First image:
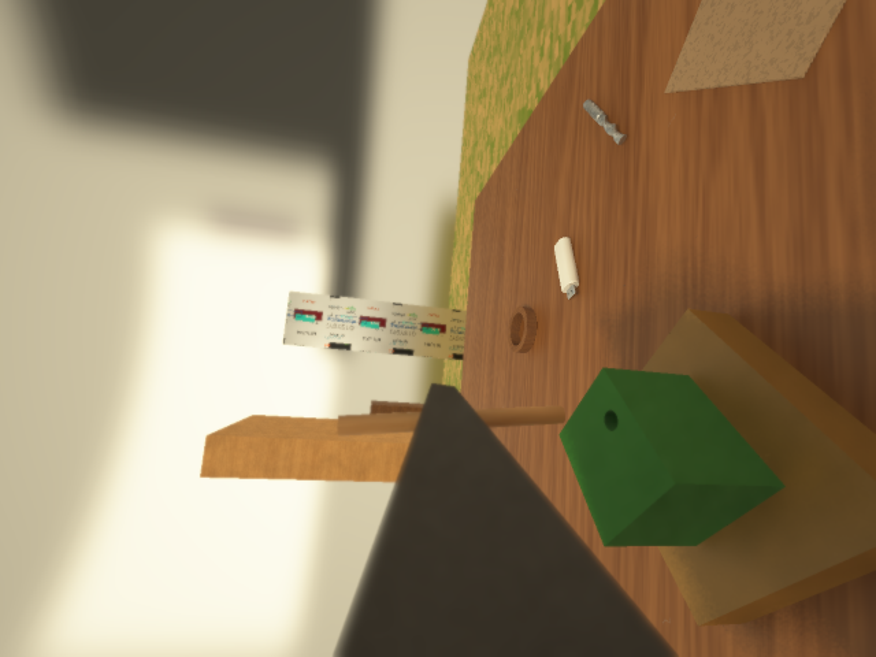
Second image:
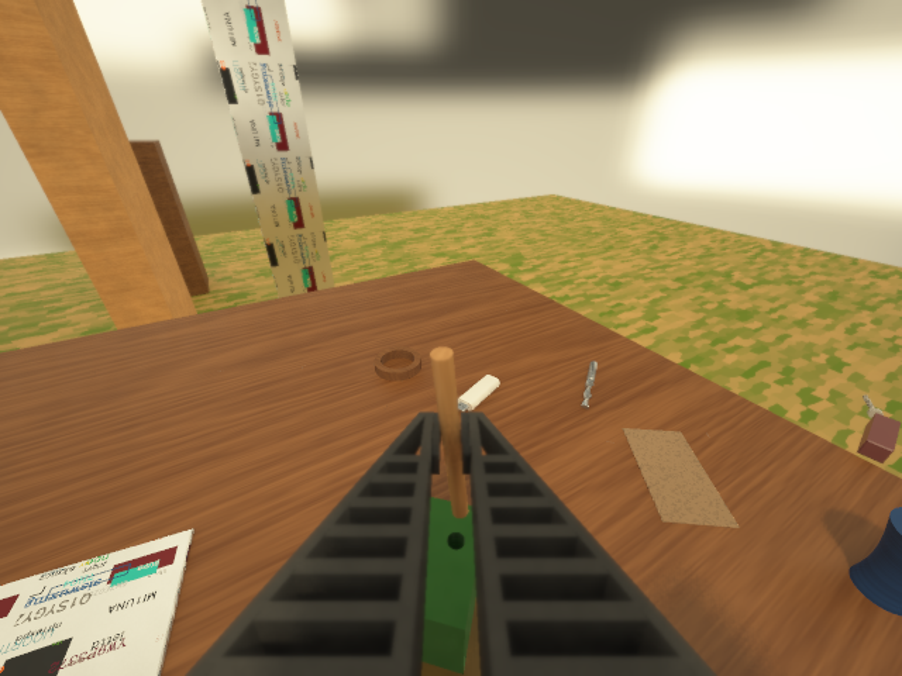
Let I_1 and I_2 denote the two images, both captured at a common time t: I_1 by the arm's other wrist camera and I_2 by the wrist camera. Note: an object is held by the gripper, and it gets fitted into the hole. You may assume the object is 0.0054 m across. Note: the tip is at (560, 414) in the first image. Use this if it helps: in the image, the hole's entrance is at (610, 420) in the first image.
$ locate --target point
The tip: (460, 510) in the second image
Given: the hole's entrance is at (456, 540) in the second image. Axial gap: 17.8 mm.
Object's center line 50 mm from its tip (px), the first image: (394, 422)
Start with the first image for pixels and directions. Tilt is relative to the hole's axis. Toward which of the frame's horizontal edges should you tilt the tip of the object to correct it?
Toward the bottom edge
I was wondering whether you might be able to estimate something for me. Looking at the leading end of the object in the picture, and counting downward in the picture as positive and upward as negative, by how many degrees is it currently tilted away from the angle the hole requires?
-6°
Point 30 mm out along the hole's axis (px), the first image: (521, 414)
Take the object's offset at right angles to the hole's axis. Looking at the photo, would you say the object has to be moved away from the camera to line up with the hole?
Yes
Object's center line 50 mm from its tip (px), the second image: (447, 400)
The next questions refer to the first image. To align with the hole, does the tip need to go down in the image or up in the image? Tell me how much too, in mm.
Down, 0.8 mm
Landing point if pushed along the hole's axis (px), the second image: (459, 541)
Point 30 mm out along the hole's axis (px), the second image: (456, 485)
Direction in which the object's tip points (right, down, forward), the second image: [0.08, 0.83, 0.56]
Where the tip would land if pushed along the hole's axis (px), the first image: (613, 417)
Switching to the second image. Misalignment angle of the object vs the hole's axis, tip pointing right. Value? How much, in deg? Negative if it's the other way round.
4
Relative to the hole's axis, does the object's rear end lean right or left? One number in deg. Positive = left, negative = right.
4
